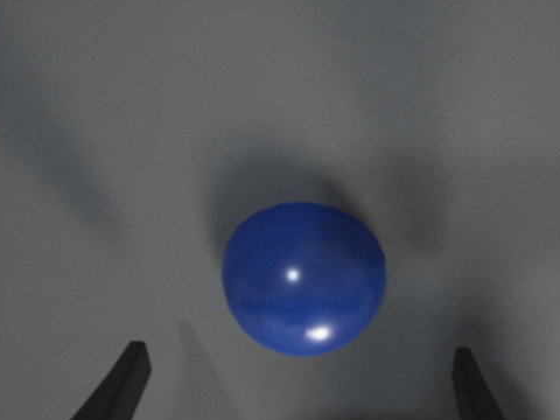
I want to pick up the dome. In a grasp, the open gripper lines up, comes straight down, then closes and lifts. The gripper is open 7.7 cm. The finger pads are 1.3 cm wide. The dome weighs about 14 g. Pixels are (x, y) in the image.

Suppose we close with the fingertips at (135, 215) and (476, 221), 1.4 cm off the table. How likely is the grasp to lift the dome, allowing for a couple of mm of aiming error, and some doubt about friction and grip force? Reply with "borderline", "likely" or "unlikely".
unlikely
